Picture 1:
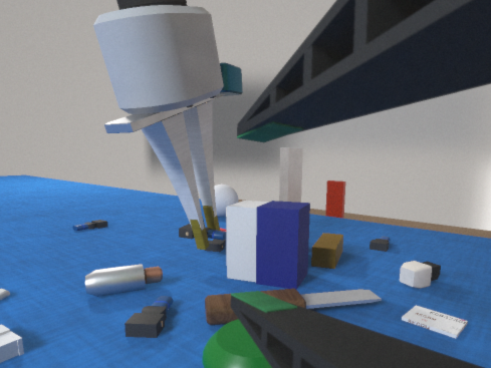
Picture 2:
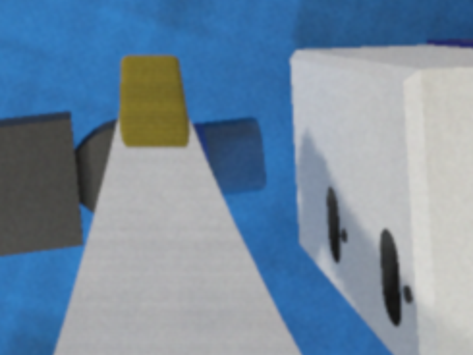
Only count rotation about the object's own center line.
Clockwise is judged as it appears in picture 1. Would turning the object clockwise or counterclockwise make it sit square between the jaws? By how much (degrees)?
16.7° counterclockwise
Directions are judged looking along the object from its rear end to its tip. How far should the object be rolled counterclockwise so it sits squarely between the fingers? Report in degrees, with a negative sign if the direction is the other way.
-16.7
